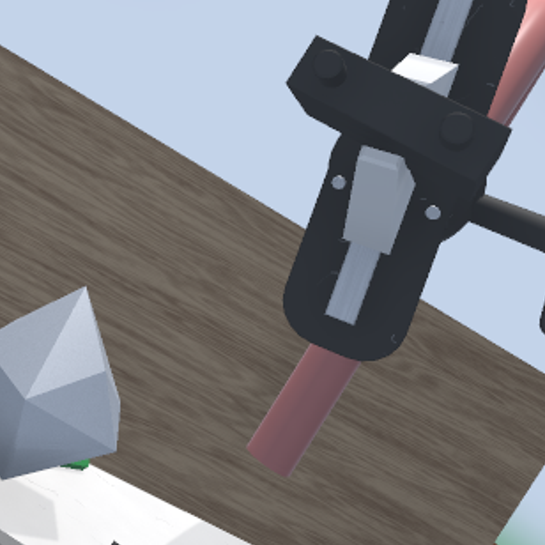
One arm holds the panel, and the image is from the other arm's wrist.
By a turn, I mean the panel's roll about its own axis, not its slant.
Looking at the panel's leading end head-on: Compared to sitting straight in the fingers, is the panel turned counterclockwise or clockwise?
Clockwise
